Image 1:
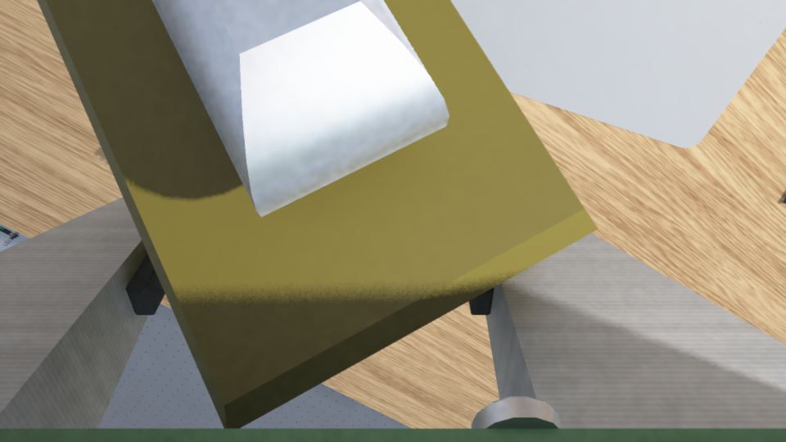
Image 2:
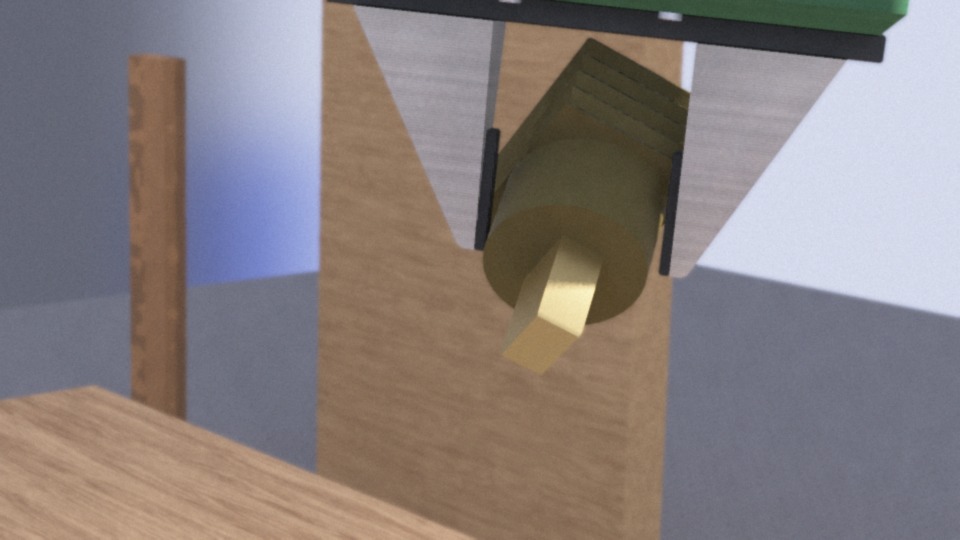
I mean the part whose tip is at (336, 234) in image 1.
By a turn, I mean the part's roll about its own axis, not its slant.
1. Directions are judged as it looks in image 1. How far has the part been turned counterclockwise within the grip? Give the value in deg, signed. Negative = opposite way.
28
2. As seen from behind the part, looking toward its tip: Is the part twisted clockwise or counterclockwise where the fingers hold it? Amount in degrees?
28° counterclockwise
